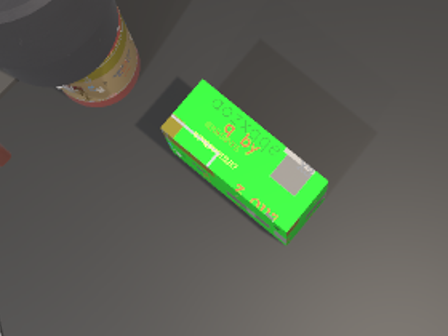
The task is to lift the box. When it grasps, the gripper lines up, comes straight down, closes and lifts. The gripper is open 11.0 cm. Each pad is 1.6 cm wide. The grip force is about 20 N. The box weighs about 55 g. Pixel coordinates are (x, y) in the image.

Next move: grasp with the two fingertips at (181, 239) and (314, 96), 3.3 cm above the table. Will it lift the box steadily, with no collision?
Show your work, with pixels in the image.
Way in: clear.
The fingers overlap it by 4.0 cm from their tips.
Width at the pads: 3.4 cm
Once gripped, the pads press on it head-on.
Weight: about 55 g
Center of mass: (246, 165), 0.2 cm horizontally from the middle of where it's gripped
The pads can hold that.
Answer: Yes.
